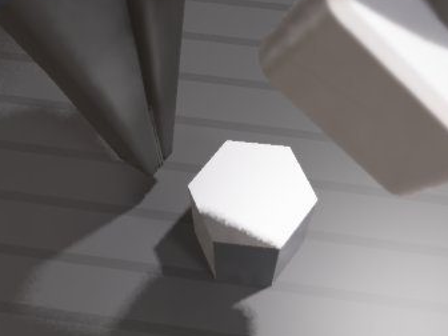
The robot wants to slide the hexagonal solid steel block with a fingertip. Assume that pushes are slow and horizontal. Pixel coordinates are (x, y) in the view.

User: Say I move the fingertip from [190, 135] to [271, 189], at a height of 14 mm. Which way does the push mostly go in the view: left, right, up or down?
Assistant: right

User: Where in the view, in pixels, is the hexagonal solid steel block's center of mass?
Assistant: [250, 217]

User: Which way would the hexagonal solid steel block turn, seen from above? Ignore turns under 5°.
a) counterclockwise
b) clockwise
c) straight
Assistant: b
